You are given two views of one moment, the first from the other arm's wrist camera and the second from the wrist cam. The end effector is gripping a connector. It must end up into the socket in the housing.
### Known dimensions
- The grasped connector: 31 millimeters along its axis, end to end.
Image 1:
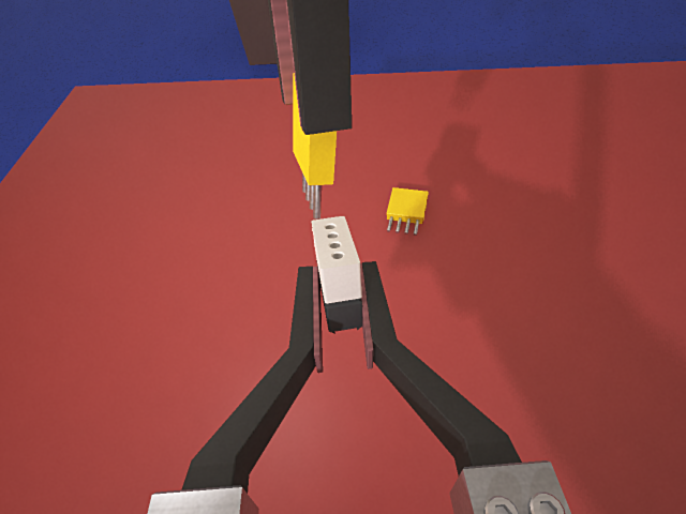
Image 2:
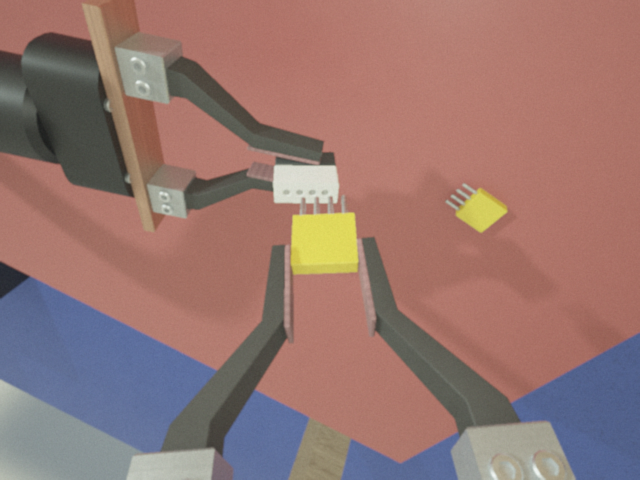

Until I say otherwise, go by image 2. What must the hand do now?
Tilt the connector's tail end 2.7° right and 7.9° toward the camera, pivoting on its tip. Roll it 6.3° clockwise, as seen from its tail end. Move the connector 7 mm left and 4 mm away from the camera. Then push it straight in.
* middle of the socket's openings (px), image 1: (333, 239)
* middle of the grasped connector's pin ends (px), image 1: (310, 203)
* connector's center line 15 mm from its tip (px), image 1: (312, 150)
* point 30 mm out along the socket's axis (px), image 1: (322, 130)
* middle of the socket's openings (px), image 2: (306, 192)
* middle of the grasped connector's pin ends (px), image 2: (323, 197)
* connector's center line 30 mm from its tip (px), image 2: (324, 265)
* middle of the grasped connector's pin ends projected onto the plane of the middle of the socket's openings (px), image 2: (322, 183)
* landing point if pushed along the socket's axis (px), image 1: (314, 230)
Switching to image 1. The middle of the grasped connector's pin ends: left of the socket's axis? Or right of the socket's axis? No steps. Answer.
left
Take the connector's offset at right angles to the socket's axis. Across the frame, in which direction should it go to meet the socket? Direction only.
right
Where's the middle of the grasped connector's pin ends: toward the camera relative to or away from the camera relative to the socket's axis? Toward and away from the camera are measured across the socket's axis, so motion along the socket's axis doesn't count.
away
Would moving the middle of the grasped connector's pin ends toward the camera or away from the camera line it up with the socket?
toward
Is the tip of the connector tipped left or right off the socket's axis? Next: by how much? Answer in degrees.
left, 8.2°
